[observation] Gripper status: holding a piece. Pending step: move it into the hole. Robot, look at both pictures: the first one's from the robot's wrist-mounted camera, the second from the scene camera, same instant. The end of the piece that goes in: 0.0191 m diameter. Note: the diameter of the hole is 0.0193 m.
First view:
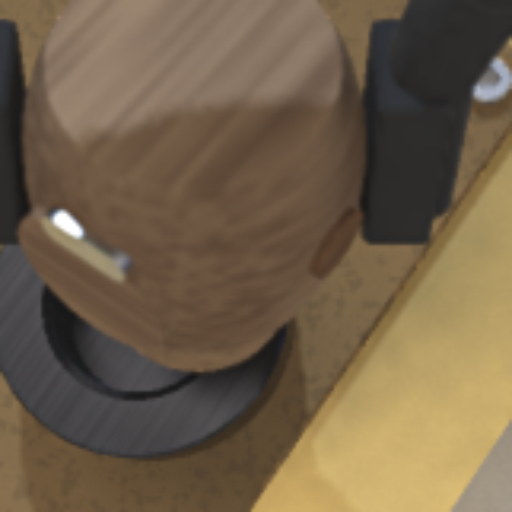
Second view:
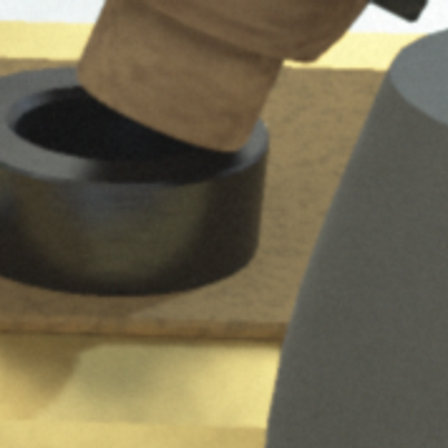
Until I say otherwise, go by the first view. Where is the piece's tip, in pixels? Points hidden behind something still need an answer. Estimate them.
[197, 293]

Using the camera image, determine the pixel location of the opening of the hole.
[136, 302]

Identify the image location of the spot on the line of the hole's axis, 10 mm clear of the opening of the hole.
[120, 290]

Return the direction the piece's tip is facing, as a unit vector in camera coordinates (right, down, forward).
[0.00, 0.53, 0.85]

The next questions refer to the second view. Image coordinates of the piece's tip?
[158, 111]

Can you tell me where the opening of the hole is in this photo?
[107, 122]

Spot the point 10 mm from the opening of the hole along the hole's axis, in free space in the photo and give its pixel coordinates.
[115, 30]

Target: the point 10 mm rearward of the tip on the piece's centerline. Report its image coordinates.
[199, 20]

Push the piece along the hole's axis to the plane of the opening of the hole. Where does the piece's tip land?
[155, 144]

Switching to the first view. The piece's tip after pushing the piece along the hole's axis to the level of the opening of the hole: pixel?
[201, 298]

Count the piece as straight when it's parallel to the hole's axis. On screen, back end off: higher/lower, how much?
Higher, 20°

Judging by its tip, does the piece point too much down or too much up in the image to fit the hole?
down

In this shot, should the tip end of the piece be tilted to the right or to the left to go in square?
It should be tilted to the right.

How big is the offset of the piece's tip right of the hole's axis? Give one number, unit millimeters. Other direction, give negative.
7

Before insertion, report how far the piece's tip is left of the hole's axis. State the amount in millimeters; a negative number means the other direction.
-7

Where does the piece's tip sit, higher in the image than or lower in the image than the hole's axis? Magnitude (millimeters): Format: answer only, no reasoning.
0 mm
